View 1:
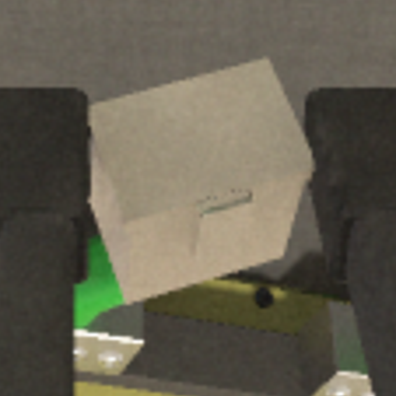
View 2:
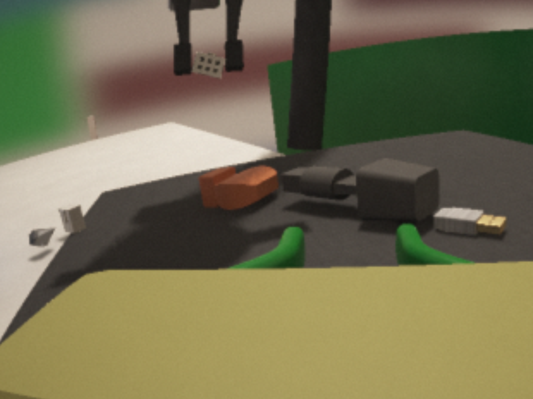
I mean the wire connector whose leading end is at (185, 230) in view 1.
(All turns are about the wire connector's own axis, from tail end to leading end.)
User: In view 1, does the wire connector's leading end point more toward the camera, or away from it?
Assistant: Away
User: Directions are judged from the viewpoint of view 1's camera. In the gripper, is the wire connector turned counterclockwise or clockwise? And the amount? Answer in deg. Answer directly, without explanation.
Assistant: 17° counterclockwise
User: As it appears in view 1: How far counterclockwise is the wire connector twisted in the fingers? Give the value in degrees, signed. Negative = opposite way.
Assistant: 17
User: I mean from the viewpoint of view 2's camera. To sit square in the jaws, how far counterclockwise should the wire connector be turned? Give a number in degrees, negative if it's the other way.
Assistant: 17
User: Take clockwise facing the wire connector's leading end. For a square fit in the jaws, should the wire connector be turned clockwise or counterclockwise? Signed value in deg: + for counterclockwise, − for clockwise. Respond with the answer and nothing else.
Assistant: 17
